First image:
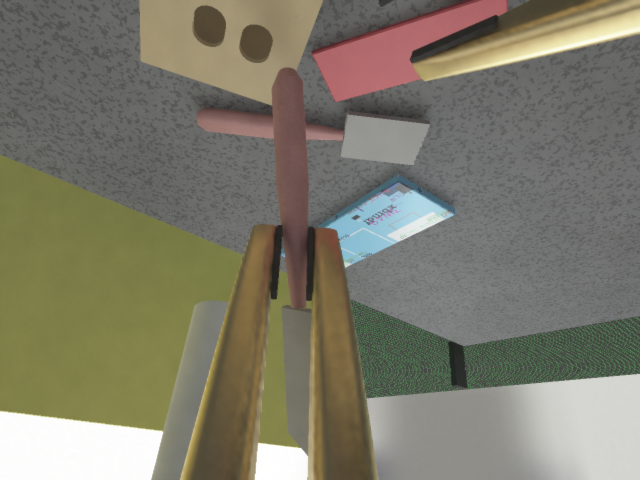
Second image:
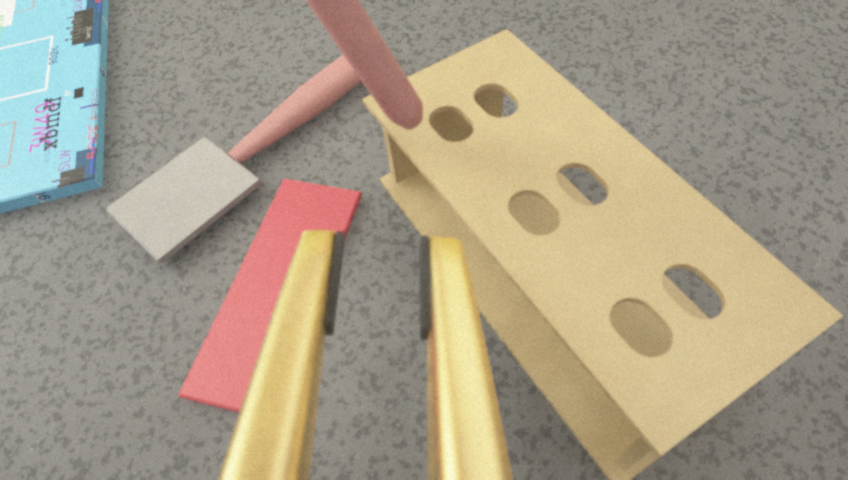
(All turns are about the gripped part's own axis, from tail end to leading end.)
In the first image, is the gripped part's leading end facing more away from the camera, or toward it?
away
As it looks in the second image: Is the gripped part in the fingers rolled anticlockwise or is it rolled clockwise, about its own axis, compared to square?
clockwise
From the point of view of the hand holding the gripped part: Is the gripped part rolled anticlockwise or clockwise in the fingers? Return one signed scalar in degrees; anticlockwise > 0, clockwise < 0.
-17
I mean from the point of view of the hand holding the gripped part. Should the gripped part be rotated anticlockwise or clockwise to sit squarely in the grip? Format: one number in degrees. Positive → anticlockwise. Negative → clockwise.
17
